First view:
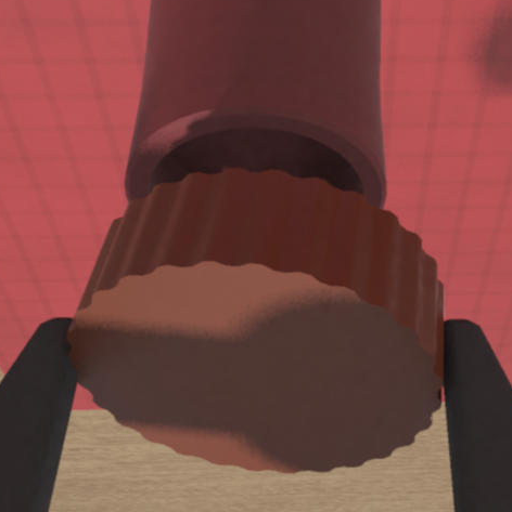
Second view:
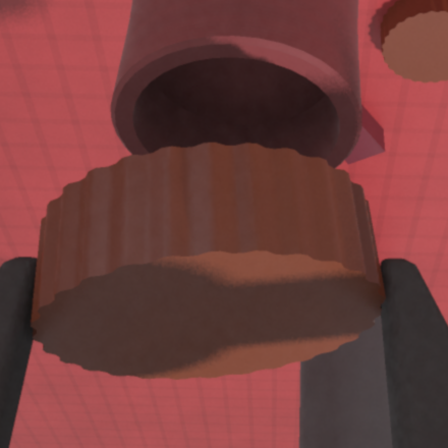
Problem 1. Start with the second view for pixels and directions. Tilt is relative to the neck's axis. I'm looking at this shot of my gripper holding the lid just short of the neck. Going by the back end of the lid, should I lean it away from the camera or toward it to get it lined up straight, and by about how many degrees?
Toward the camera, 5°
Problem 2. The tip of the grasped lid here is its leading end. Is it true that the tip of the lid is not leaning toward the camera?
No
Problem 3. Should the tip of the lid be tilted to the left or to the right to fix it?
The tip should be tilted to the right.
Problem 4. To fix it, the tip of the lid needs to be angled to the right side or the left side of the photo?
It needs to be angled to the right side.
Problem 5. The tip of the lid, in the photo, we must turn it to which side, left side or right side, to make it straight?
right
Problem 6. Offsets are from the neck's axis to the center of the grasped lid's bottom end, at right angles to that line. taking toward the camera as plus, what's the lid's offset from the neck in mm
-1.9 mm
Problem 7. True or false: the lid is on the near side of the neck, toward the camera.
False
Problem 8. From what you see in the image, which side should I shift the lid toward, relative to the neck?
The right
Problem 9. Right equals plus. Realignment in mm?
2.3 mm
